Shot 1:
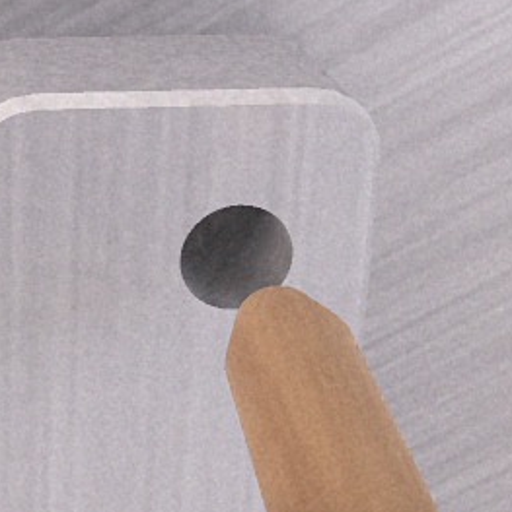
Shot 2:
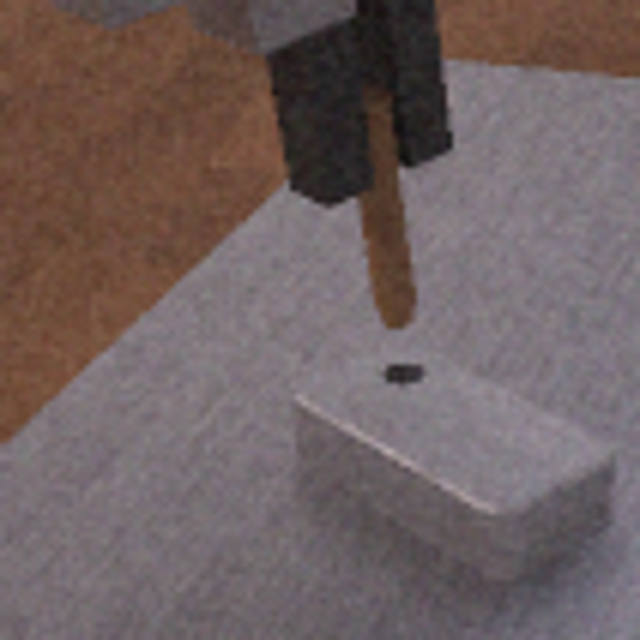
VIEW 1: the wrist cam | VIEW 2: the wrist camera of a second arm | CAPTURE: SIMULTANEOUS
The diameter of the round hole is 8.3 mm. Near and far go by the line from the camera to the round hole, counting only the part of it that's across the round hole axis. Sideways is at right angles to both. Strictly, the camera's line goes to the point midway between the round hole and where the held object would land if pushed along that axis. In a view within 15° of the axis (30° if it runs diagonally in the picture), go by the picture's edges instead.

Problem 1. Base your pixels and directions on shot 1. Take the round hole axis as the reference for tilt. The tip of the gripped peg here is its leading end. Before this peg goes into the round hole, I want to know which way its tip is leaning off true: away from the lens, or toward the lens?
Away from the lens
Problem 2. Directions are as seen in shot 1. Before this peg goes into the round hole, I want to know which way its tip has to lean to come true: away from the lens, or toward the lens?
Toward the lens
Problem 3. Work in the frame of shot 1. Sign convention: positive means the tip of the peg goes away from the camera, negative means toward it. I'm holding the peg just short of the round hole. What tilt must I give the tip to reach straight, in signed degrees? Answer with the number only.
-3
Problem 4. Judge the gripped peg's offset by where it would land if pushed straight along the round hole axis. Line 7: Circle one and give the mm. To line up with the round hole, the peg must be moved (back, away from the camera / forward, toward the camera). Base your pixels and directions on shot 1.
Back, away from the camera, 0.7 mm
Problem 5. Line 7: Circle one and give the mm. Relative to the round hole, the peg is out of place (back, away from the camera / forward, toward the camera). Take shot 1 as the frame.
Forward, toward the camera, 0.7 mm
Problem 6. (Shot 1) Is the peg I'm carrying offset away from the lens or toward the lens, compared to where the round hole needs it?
It's offset toward the lens.
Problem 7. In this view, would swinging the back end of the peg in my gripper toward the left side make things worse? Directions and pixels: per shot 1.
Yes
